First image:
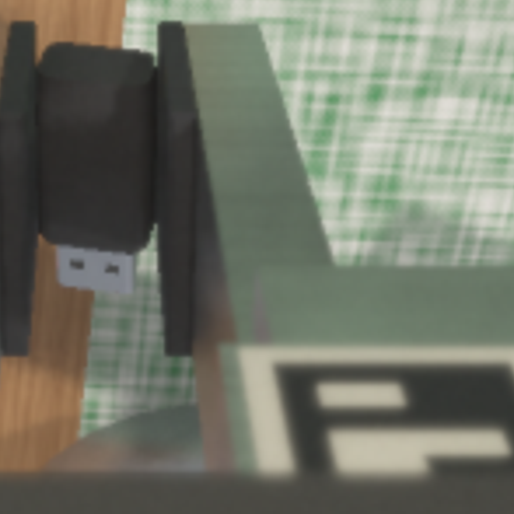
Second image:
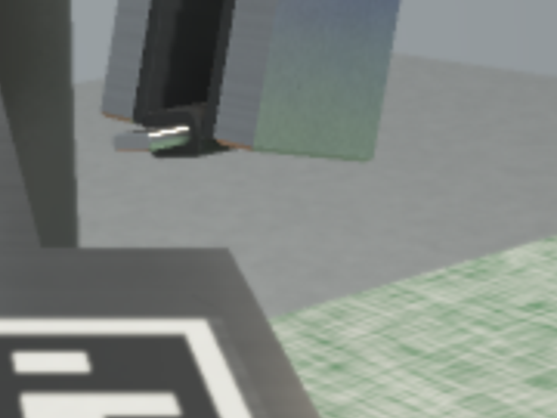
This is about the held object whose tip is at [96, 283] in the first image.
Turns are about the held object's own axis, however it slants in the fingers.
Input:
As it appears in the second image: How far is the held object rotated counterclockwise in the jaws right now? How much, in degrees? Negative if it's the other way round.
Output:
11.2
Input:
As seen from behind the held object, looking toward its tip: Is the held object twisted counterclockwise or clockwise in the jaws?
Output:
Clockwise
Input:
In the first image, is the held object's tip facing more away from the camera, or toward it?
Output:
Away
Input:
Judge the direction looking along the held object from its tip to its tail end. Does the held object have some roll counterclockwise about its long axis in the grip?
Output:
Yes
